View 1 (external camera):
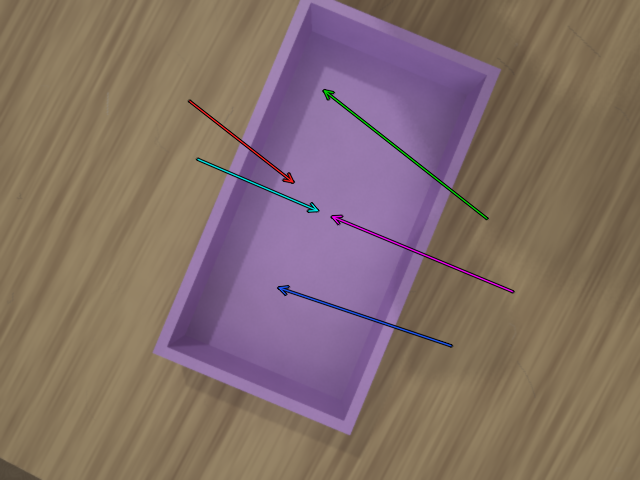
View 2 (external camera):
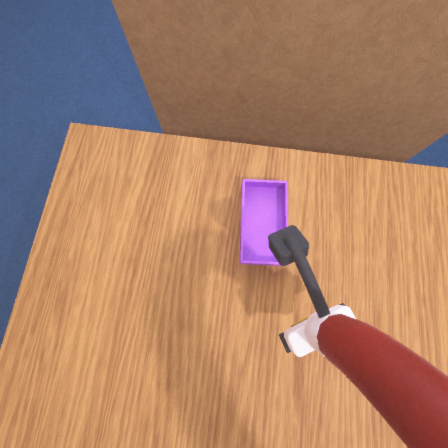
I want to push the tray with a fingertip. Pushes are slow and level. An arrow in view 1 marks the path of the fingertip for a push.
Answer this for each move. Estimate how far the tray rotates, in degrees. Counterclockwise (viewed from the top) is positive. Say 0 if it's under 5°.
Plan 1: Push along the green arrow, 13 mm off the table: 45
